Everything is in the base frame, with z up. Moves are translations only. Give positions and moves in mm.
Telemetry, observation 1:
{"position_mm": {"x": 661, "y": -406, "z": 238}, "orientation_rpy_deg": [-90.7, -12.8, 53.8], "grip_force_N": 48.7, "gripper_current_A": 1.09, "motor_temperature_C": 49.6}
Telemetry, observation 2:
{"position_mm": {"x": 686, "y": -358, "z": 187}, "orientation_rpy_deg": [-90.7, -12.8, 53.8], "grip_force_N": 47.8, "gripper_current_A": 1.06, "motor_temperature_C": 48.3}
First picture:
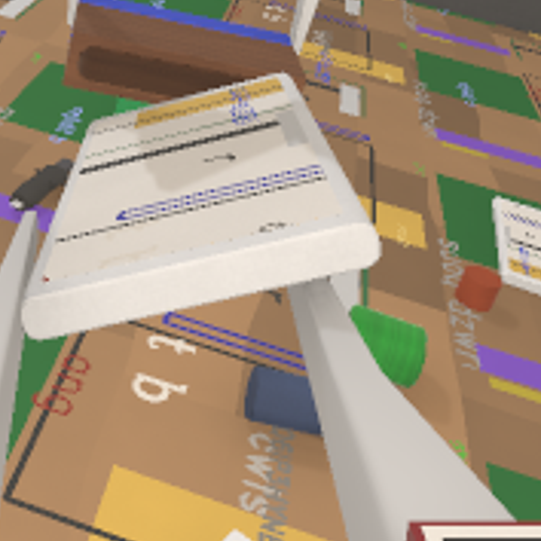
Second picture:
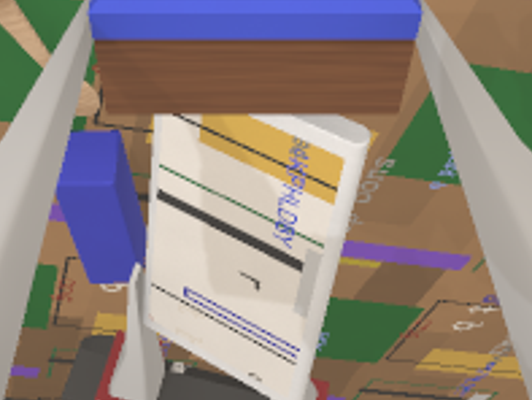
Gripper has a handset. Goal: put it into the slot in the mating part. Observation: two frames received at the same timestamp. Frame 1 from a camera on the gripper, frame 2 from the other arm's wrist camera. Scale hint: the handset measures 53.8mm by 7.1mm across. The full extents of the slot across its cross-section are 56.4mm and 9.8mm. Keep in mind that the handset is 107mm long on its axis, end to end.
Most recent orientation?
[-90.7, -12.8, 53.8]
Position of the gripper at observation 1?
{"x": 661, "y": -406, "z": 238}
